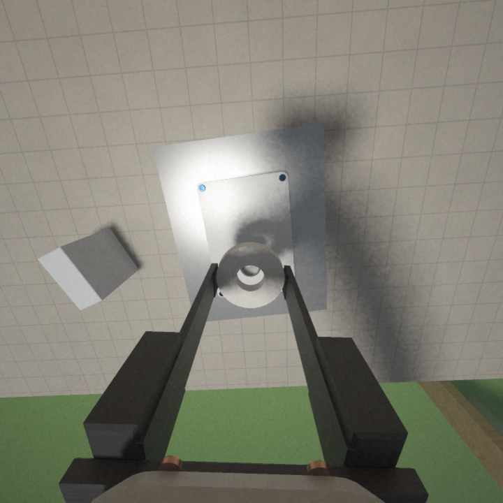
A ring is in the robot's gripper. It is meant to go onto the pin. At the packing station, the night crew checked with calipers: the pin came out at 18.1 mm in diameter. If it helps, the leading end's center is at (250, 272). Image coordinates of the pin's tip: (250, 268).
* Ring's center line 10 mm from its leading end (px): (250, 278)
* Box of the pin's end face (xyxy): [242, 260, 258, 275]
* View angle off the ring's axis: 25 degrees
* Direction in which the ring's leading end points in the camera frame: [0.01, -0.33, 0.94]
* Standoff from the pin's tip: 17.2 mm
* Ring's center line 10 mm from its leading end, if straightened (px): (250, 278)
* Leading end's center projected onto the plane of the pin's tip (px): (250, 264)

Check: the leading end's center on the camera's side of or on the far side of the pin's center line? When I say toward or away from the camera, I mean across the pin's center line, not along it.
Camera's side
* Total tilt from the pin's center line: 0 degrees
